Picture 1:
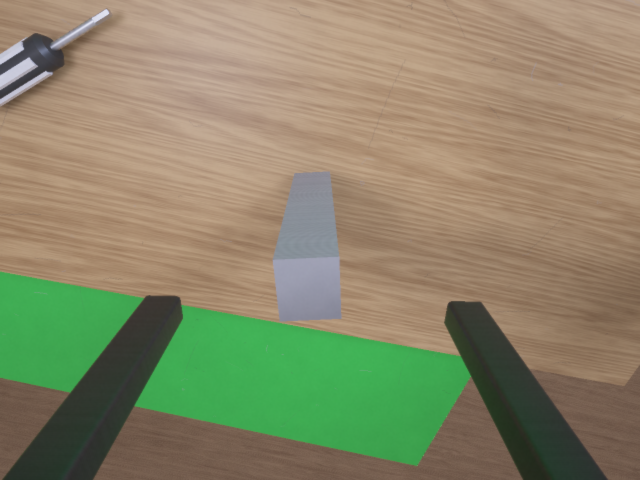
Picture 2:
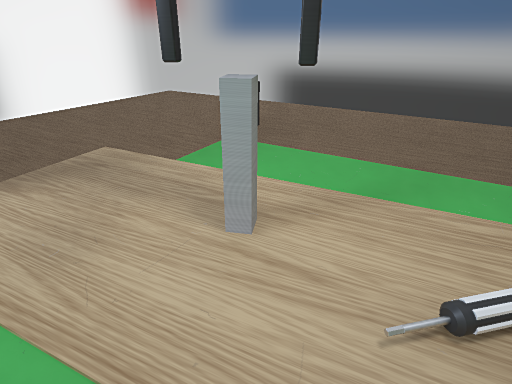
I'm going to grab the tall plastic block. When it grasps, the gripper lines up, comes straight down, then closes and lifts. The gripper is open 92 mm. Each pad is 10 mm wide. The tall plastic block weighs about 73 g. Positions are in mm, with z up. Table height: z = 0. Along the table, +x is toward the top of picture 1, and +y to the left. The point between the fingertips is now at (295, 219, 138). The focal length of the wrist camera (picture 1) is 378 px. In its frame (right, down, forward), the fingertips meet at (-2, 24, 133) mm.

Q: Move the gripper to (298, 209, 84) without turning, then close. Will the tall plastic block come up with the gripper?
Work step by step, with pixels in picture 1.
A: Open fingertips: (240, 238) and (432, 242)
Their height above the table: 84 mm
Way in: clear.
The fingers overlap it by 45 mm from their tips.
Width at the pads: 28 mm
Once gripped, the pads press on it head-on.
Weight: about 73 g
Center of mass: (311, 226), 1 mm horizontally from the middle of where it's gripped
The pads can hold that.
Answer: Yes.

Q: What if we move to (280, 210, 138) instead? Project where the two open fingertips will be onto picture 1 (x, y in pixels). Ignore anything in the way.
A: (214, 342) and (463, 346)

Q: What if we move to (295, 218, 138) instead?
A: (186, 306) and (447, 311)
